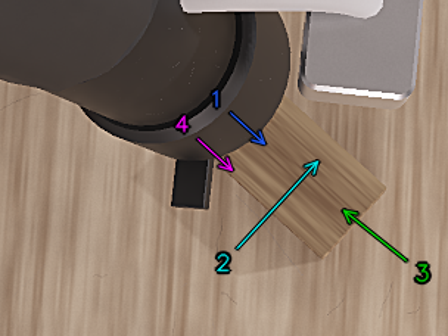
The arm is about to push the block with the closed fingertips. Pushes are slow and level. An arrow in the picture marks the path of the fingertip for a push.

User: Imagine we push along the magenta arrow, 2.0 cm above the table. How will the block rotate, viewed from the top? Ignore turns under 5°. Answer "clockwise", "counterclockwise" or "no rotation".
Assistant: counterclockwise
